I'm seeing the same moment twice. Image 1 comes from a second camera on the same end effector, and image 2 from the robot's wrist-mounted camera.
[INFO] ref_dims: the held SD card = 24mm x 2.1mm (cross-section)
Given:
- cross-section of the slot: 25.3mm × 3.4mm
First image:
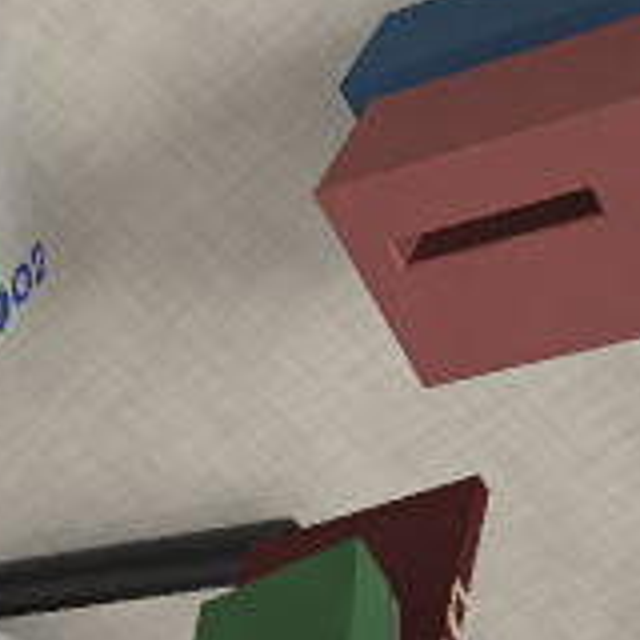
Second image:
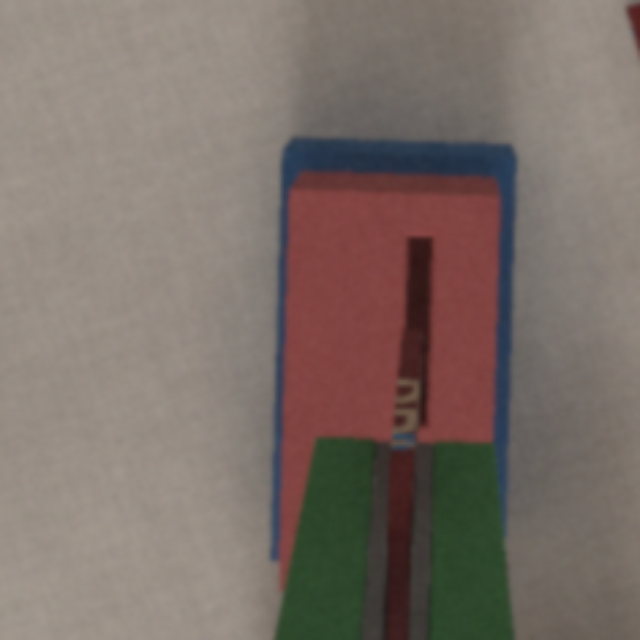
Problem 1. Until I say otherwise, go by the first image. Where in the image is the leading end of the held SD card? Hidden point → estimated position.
[367, 517]
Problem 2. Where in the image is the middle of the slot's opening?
[493, 229]
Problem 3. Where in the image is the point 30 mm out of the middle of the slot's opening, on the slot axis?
[412, 397]
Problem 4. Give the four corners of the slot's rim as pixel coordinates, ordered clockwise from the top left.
[390, 244], [588, 189], [602, 214], [403, 268]
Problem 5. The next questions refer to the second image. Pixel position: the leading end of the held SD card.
[408, 435]
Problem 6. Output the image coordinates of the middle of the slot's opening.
[417, 330]
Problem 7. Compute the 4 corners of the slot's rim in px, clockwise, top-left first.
[407, 236], [432, 236], [427, 425], [402, 424]
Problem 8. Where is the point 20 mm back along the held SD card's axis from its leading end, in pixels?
[402, 520]
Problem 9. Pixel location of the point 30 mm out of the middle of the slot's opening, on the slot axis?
[413, 383]
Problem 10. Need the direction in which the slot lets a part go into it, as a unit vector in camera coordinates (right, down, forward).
[0.02, -0.02, 1.00]
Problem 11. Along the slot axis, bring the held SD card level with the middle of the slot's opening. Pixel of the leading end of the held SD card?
[415, 340]
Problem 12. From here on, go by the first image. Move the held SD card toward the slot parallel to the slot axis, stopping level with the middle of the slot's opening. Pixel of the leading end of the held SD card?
[505, 228]
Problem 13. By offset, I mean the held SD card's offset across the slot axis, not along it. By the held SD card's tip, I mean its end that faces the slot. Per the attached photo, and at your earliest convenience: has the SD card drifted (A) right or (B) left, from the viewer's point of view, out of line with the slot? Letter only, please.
A
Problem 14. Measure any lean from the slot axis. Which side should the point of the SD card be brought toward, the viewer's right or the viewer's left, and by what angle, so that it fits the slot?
The viewer's right, 6°
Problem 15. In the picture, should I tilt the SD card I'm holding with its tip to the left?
No
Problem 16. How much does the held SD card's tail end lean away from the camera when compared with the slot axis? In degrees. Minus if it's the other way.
-6
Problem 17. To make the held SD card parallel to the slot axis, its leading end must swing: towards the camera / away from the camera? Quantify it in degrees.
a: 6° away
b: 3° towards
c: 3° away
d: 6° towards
d
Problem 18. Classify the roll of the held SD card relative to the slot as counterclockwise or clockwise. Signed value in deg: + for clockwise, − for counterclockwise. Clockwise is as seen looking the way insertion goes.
0
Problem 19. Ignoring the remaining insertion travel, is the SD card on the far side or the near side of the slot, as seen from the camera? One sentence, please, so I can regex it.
It is on the near side.
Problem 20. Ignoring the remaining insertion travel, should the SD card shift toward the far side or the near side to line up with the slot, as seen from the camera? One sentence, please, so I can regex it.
It should shift toward the far side.
